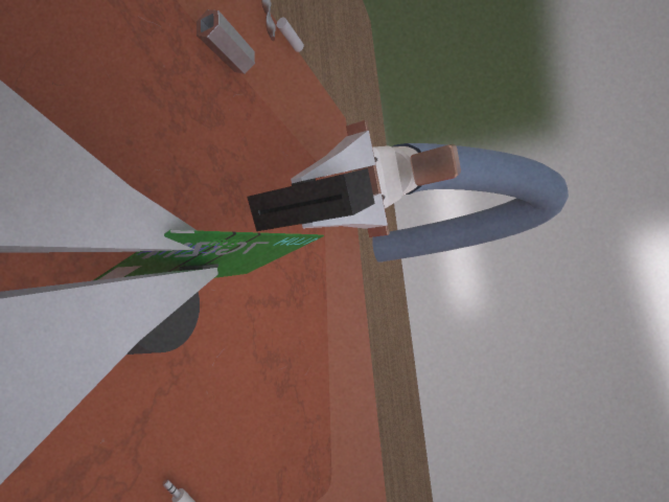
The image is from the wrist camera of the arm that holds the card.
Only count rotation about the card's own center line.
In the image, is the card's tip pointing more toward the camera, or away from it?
Away
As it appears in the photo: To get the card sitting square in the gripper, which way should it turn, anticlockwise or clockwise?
Clockwise
